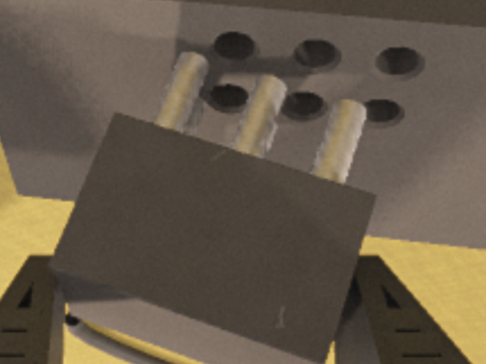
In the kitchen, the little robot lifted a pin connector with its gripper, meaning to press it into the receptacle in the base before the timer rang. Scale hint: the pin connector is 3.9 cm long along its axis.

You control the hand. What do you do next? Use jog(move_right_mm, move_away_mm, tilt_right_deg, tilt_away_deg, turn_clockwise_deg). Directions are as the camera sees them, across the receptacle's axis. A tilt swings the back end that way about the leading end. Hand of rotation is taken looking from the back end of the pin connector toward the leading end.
jog(6.1, -0.7, 13, -7, -2)

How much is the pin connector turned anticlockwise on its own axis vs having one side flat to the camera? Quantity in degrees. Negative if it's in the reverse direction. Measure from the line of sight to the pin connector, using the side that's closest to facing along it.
4
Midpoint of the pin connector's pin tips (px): (266, 104)
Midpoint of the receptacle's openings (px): (308, 83)
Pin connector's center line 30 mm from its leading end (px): (202, 279)
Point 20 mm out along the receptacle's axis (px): (300, 192)
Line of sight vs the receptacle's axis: 51°
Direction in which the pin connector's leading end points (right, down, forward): [0.36, -0.88, 0.31]
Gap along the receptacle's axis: 4.1 mm
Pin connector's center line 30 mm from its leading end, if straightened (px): (249, 278)
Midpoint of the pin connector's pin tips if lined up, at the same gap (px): (307, 104)
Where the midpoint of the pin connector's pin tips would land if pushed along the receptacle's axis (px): (268, 83)
